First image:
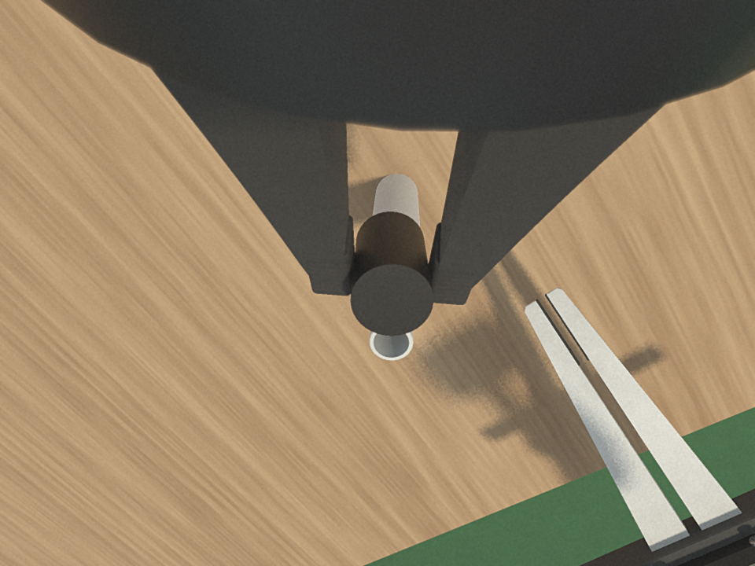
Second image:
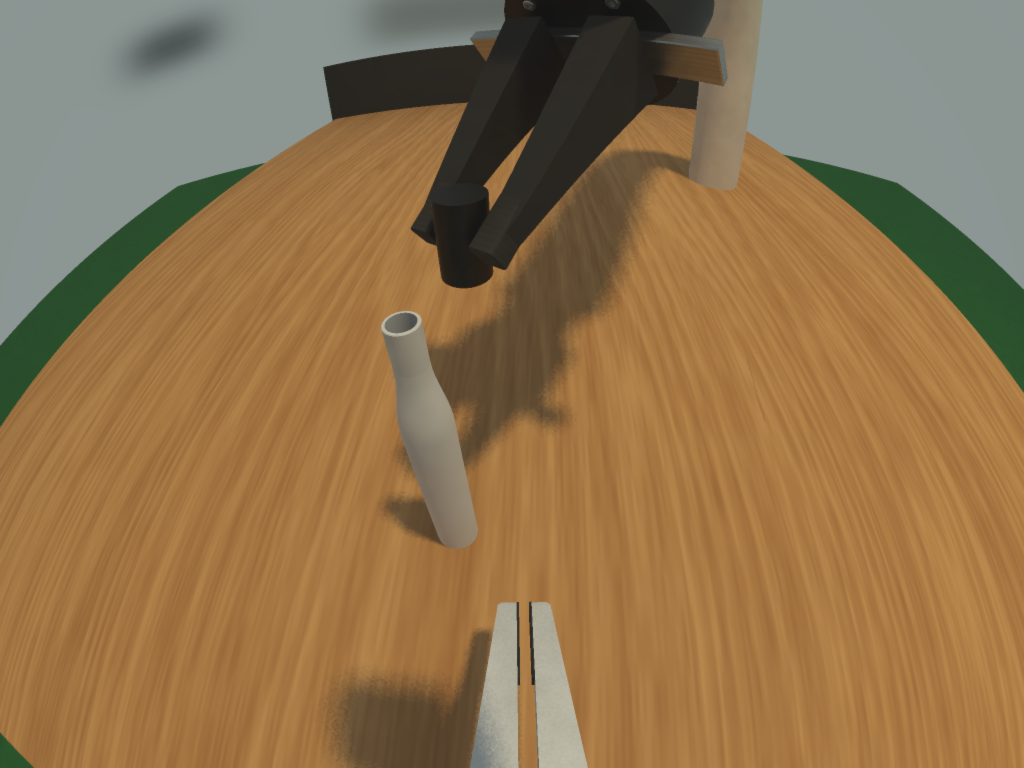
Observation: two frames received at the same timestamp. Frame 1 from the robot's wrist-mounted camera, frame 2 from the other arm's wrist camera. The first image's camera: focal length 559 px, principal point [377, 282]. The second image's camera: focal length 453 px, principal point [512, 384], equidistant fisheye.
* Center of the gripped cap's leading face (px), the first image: [390, 242]
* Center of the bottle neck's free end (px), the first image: [391, 342]
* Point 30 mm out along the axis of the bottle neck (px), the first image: [388, 415]
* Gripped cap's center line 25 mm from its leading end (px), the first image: [391, 292]
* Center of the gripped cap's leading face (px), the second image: [467, 274]
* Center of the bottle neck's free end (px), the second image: [400, 322]
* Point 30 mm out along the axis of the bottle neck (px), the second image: [380, 229]
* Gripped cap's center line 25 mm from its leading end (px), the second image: [460, 204]
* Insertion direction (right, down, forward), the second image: [0.04, 0.71, 0.70]
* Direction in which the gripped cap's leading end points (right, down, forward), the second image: [0.02, 0.68, 0.73]
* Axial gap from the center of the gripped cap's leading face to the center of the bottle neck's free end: 1 mm
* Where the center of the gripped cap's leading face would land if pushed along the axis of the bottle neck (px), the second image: [467, 275]
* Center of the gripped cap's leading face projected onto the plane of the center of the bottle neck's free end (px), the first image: [390, 242]
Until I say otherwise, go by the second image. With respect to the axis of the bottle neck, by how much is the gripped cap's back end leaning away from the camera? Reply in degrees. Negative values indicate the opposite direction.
-3
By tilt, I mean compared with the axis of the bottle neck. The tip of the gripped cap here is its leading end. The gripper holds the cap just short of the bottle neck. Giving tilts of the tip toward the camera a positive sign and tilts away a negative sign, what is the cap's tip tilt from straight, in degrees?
-3°
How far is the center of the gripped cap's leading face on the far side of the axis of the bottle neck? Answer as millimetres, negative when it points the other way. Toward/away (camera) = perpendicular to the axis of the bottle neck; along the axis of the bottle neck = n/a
20
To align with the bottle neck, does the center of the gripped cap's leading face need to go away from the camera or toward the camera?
Toward
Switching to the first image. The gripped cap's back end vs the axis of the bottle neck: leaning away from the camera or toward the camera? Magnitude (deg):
Away, 1°
